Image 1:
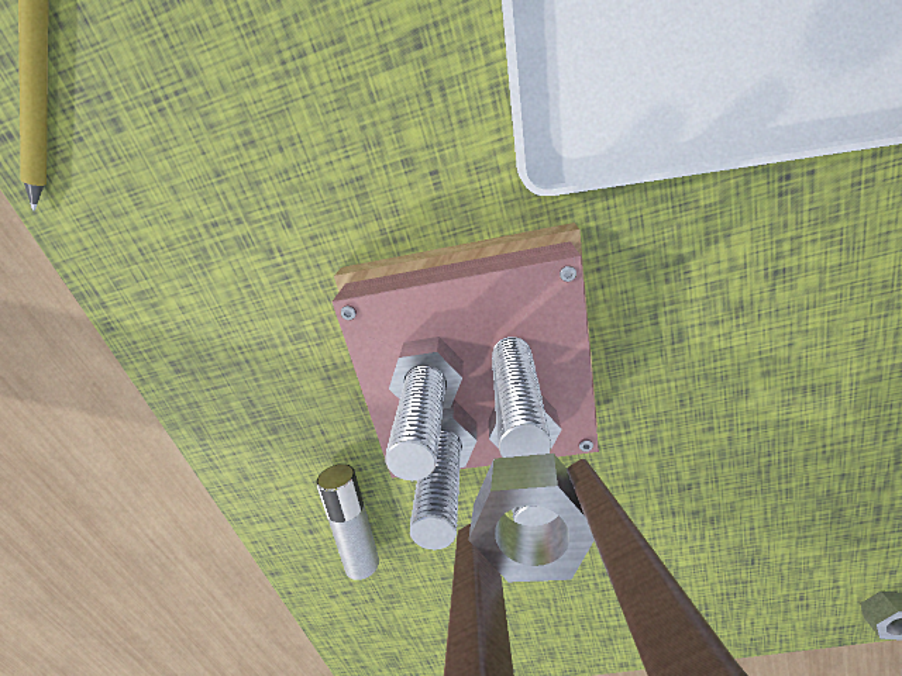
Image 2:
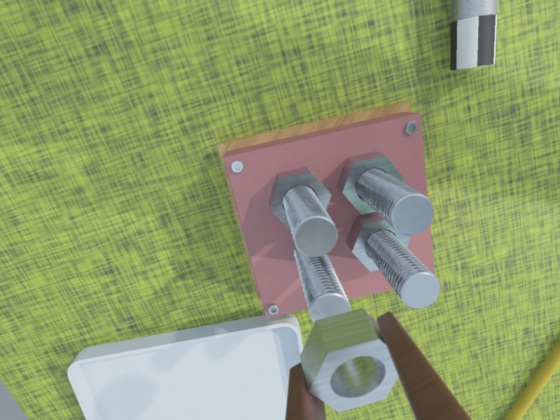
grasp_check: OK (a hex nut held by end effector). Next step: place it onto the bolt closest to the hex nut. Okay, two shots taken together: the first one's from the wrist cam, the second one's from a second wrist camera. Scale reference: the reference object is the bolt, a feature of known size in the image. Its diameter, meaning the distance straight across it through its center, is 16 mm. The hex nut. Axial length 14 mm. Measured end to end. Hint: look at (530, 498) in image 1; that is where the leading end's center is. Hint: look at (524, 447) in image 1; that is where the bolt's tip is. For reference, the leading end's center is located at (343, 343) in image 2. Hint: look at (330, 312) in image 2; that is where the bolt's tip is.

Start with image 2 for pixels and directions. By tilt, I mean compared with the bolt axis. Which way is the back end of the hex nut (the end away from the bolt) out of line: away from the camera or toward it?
Away from the camera
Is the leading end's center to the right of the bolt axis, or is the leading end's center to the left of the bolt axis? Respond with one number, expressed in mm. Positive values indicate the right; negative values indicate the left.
0.5
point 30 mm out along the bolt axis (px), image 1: (536, 529)
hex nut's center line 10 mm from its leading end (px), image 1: (531, 525)
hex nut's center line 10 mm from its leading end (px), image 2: (353, 367)
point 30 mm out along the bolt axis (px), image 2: (350, 367)
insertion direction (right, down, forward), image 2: [-0.08, -0.31, 0.95]
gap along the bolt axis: 19.5 mm
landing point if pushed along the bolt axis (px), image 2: (331, 310)
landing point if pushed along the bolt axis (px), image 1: (523, 449)
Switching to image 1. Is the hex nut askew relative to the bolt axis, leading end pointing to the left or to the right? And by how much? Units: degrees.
3.8° right
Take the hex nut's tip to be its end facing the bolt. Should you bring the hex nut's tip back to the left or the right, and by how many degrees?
The left, 3.8°
